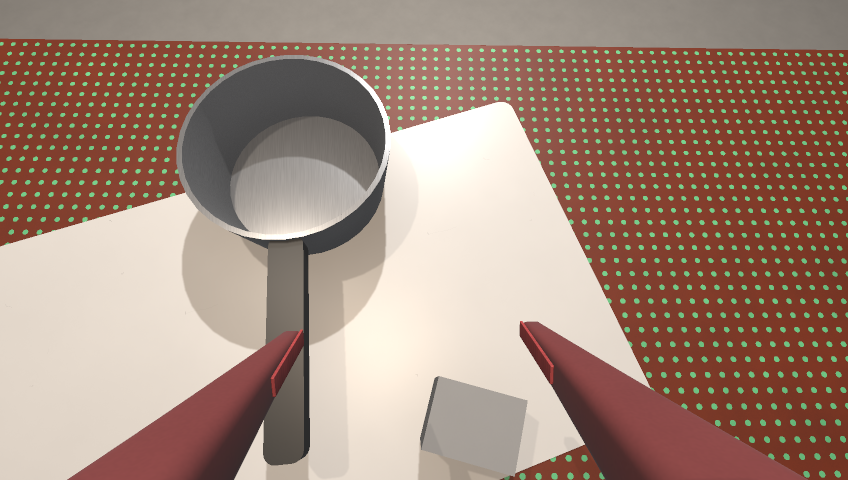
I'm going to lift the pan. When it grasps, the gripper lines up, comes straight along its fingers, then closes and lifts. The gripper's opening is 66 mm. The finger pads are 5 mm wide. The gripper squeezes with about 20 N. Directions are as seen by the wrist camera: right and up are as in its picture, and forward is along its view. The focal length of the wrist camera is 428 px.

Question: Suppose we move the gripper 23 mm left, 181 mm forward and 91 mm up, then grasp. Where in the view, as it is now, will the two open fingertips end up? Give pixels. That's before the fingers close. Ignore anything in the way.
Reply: [342, 155] and [433, 153]

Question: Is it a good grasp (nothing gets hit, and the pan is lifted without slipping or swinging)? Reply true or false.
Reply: false

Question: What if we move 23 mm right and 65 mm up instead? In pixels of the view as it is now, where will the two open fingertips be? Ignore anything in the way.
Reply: [380, 121] and [595, 116]

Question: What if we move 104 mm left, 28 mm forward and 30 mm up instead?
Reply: [42, 238] and [224, 232]
